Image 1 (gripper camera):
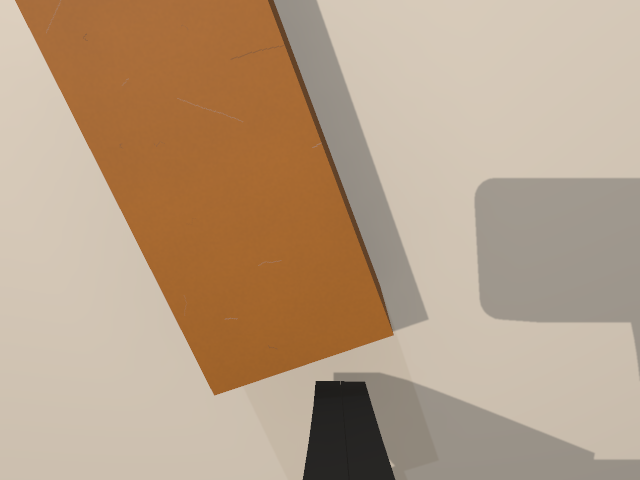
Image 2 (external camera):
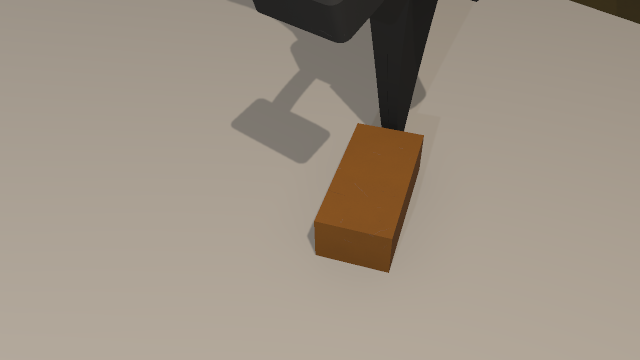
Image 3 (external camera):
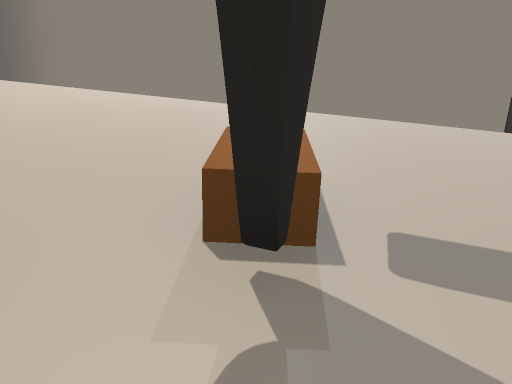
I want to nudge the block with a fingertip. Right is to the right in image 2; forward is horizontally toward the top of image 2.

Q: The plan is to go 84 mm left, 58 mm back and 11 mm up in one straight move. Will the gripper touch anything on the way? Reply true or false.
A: true
